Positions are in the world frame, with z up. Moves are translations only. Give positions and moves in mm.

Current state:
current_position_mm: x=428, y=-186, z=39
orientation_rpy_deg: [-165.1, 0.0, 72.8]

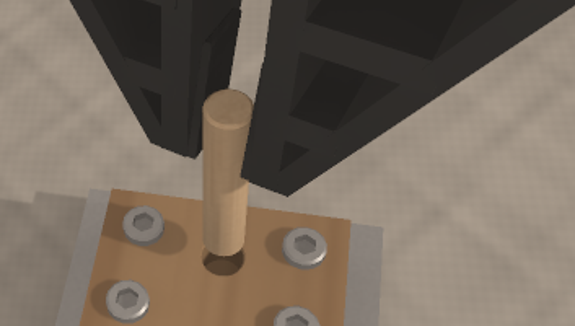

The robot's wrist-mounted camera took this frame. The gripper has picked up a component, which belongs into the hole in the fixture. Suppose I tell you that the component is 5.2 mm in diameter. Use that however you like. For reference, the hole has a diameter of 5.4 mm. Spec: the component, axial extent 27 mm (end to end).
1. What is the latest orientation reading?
[-165.1, 0.0, 72.8]
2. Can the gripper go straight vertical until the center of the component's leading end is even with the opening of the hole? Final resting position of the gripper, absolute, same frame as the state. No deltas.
x=428, y=-186, z=35
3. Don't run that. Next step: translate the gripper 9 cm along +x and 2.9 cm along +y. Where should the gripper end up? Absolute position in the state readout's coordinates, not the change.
x=518, y=-157, z=39
